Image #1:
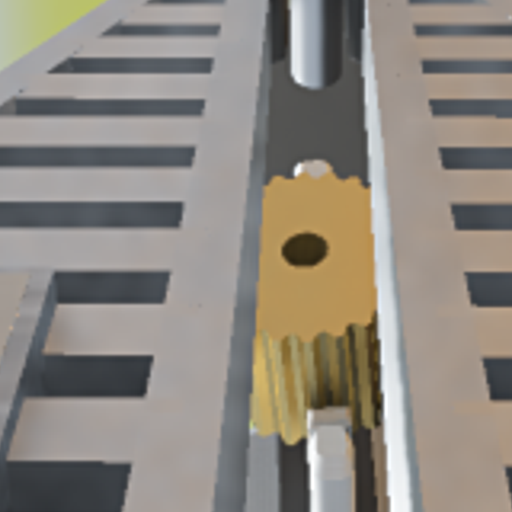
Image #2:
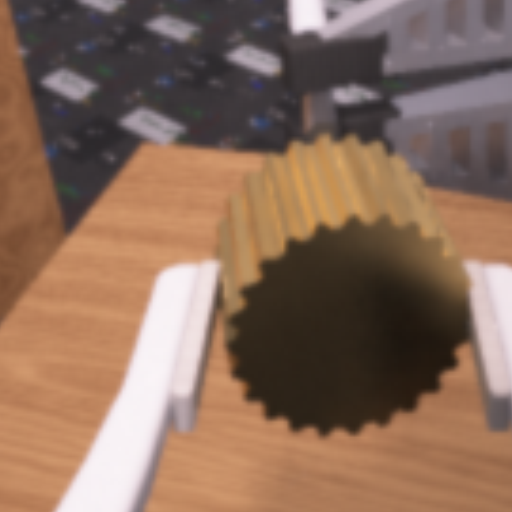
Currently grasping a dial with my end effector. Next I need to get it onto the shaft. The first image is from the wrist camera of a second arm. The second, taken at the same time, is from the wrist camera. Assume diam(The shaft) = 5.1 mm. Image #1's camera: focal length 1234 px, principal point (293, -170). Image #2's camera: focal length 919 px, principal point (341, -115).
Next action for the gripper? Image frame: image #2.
Tilt the dial's back end 7 degrees left and 5 degrees closer to the camera, pivoting on its leading end. Move the dial 1 mm right and 1 mm farther from the camera. Then slide it straight on.
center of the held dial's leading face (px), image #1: (305, 249)
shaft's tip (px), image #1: (317, 69)
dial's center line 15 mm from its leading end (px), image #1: (315, 345)
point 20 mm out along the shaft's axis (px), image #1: (317, 206)
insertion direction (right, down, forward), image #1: [-0.01, -0.84, -0.54]
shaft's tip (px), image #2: (322, 137)
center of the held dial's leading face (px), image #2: (325, 235)
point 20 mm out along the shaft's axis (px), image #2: (331, 207)
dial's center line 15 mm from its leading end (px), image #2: (352, 324)
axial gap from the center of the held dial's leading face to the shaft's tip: 29 mm
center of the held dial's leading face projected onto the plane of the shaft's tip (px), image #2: (314, 129)
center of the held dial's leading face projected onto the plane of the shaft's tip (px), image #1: (303, 61)

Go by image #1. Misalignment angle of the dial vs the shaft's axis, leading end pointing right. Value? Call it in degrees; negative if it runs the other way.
-4

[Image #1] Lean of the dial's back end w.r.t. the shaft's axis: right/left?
right

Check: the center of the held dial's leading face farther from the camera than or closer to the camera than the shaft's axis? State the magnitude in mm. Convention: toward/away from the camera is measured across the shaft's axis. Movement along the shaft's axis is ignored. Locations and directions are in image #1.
farther, 1 mm

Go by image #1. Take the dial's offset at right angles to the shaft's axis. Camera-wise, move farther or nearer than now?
Nearer
